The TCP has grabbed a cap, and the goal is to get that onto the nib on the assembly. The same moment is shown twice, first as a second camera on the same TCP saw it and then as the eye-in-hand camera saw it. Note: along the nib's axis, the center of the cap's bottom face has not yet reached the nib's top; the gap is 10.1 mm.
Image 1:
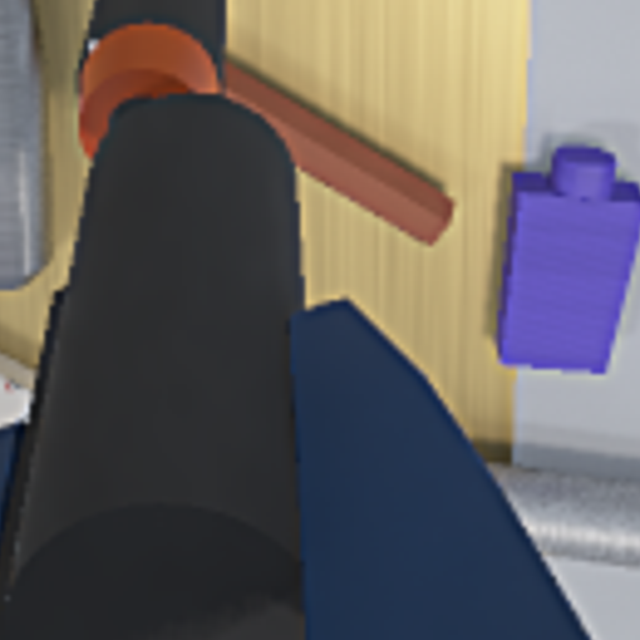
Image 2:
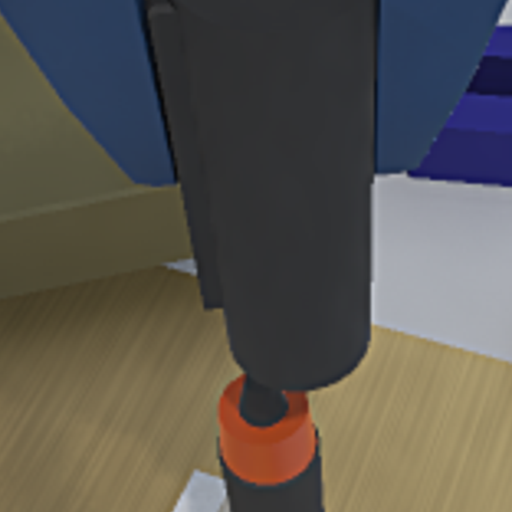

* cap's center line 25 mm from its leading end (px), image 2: (289, 200)
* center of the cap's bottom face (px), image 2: (299, 334)
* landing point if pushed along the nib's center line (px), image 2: (303, 377)
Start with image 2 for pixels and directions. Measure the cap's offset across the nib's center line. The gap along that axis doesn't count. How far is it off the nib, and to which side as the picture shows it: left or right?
6 mm to the right
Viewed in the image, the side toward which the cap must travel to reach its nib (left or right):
Left
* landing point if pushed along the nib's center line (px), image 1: (196, 136)
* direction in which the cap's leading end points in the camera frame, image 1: [0.02, -0.32, 0.95]
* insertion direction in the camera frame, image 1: [0.02, -0.32, 0.95]
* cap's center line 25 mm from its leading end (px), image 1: (182, 344)
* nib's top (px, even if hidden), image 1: (139, 159)
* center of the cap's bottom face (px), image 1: (192, 186)
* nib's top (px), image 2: (259, 380)
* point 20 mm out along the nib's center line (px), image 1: (123, 268)
